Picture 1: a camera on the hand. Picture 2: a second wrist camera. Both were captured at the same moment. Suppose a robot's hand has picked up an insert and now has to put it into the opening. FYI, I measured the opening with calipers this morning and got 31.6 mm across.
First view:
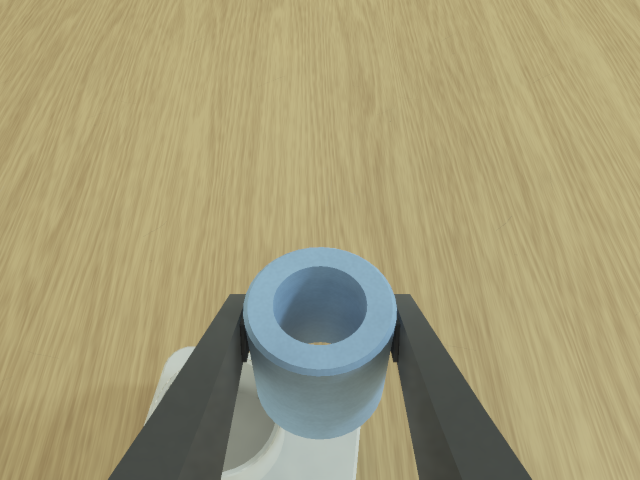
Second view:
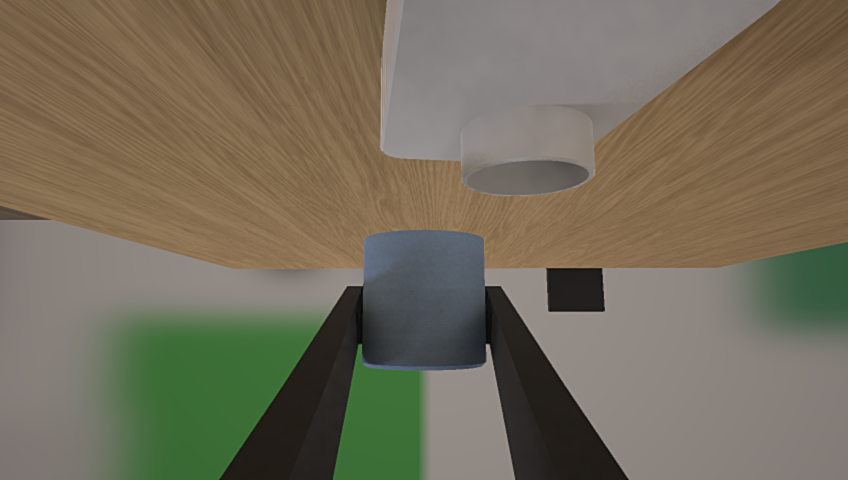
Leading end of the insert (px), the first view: [319, 376]
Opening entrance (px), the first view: [217, 412]
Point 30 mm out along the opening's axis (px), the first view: [198, 356]
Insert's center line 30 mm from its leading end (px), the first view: [319, 308]
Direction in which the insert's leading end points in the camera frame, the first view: [0.00, 0.65, 0.76]
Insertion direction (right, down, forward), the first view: [0.00, 0.65, 0.76]
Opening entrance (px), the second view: [526, 179]
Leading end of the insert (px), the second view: [424, 240]
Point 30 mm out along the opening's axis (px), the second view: [530, 293]
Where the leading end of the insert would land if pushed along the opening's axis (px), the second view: [424, 182]
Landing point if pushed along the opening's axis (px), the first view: [319, 404]
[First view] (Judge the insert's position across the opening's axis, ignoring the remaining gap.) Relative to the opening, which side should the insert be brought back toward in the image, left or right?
Left
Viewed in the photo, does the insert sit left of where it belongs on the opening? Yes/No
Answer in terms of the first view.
No
